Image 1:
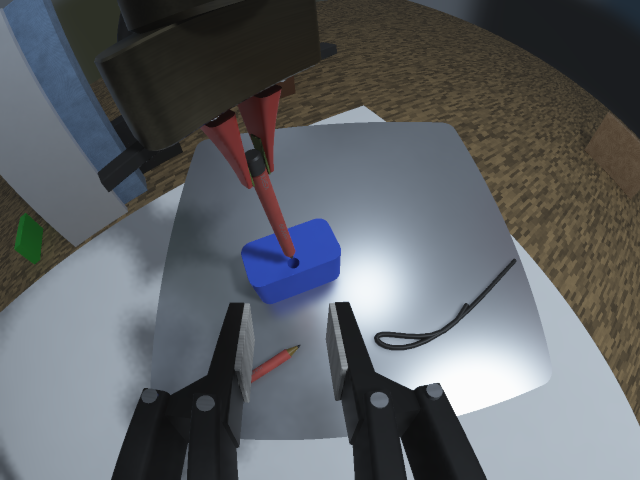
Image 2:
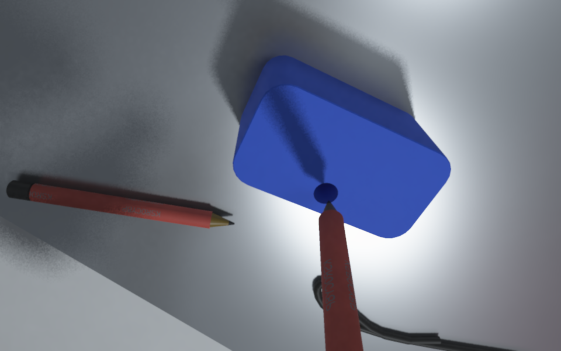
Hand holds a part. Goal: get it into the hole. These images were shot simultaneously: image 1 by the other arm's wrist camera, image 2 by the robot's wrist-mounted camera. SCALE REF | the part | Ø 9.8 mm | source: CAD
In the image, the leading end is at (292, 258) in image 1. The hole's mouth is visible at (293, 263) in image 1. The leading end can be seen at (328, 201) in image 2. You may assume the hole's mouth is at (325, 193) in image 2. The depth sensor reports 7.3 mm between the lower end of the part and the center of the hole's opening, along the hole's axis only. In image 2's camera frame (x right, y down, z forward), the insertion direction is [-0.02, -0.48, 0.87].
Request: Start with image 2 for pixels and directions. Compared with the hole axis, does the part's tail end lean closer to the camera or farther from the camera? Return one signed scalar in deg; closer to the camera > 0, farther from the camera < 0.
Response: +1

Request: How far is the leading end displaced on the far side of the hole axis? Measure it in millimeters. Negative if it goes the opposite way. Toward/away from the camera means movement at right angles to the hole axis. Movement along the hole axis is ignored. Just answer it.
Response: -0.5

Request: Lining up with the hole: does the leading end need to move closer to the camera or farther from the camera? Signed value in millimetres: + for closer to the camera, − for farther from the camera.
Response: -0.5
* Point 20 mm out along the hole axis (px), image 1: (290, 252)
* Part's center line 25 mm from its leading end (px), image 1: (286, 244)
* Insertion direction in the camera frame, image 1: [0.04, 0.52, 0.85]
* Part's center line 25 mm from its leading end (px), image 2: (332, 238)
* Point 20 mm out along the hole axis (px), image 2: (331, 220)
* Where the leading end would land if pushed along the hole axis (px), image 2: (326, 192)
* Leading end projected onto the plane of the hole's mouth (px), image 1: (293, 262)

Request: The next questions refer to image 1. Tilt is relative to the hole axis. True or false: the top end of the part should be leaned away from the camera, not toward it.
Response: True

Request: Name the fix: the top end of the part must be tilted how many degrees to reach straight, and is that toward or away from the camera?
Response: 2 degrees away from the camera
